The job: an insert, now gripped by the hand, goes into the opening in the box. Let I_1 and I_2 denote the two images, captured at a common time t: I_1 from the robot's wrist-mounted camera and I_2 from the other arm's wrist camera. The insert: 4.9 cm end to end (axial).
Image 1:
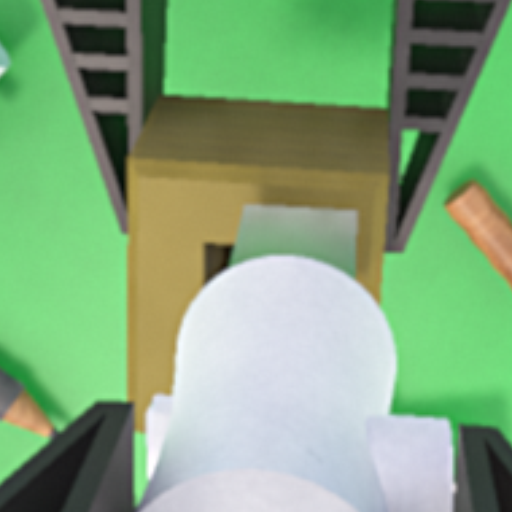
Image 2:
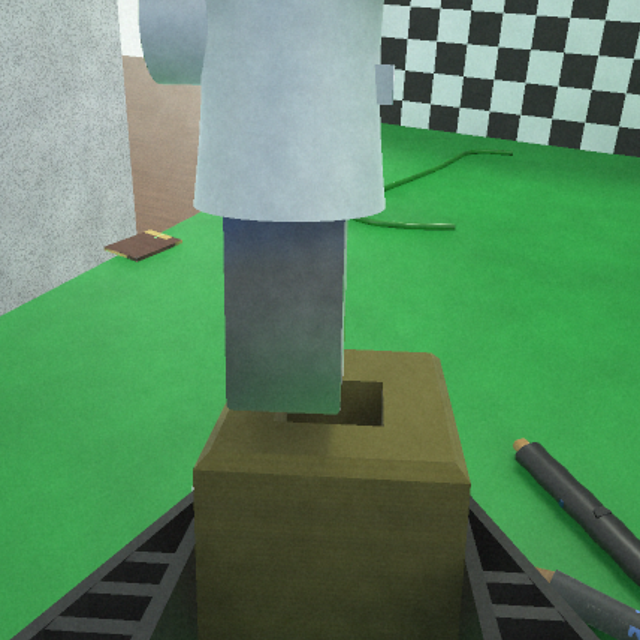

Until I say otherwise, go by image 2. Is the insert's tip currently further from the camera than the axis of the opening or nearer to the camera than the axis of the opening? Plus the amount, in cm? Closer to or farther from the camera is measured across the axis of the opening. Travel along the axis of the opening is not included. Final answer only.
0.7 cm nearer

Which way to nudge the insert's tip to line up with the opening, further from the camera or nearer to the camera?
further

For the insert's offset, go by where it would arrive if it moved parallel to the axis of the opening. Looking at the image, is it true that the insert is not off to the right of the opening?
Yes

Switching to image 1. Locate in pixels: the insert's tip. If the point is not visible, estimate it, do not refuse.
(299, 256)

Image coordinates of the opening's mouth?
(259, 298)

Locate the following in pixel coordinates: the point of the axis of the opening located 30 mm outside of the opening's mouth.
(228, 470)

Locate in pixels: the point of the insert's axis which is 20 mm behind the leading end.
(286, 360)

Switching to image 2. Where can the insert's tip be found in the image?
(289, 390)

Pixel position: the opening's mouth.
(331, 400)

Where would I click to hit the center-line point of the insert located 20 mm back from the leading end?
(290, 207)

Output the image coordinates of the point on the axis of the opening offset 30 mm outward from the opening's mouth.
(338, 147)

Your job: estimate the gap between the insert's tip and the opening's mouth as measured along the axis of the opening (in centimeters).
0.5

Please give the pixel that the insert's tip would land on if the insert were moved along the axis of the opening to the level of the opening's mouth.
(288, 428)

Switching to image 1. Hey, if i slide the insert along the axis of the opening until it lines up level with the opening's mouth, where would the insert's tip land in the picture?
(301, 236)
